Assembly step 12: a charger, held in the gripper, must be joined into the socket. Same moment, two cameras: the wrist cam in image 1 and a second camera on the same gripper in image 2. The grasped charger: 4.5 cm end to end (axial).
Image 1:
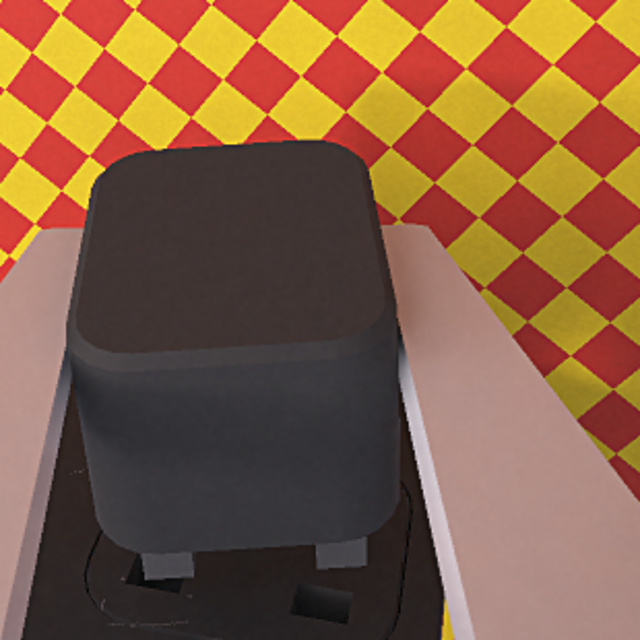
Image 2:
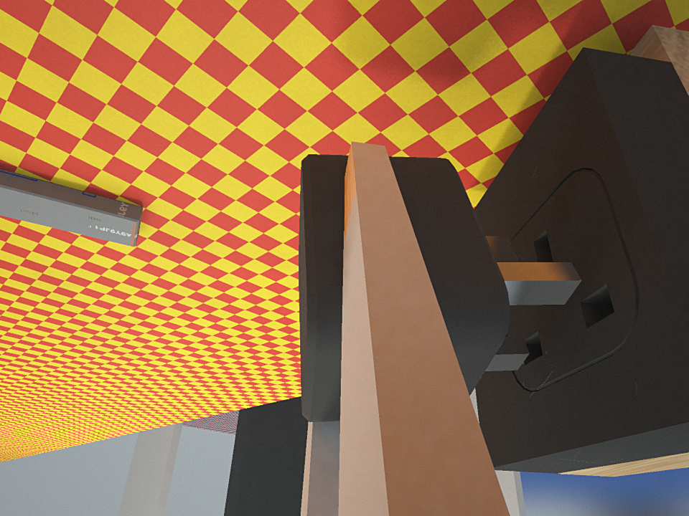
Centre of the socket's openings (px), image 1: (254, 533)
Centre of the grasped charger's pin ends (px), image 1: (253, 503)
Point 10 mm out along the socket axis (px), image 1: (253, 475)
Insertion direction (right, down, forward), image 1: [0.01, 0.94, 0.35]
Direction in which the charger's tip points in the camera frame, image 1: [0.07, 0.90, 0.43]
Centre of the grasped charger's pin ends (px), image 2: (525, 282)
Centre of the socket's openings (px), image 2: (550, 285)
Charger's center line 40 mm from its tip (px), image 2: (326, 284)
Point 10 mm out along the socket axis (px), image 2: (503, 280)
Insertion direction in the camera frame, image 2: [0.99, 0.11, 0.11]
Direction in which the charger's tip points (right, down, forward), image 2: [0.99, 0.00, 0.13]
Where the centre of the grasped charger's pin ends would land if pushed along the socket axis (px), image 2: (550, 285)
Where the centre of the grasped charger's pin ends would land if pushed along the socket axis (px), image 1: (254, 533)
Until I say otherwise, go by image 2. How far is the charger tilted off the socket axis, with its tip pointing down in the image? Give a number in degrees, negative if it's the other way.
-6
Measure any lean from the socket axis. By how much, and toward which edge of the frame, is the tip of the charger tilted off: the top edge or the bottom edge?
6° toward the top edge
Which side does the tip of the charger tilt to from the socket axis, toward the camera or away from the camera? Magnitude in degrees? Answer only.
Away, 1 degree
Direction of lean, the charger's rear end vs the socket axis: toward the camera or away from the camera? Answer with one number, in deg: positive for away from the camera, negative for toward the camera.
-1
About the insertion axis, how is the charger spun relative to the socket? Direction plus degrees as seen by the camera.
CCW 14°
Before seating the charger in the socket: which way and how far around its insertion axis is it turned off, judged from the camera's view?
counterclockwise 14°
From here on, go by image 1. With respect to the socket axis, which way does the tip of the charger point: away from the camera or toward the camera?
Away
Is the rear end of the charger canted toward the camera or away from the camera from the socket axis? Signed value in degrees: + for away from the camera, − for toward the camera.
-5
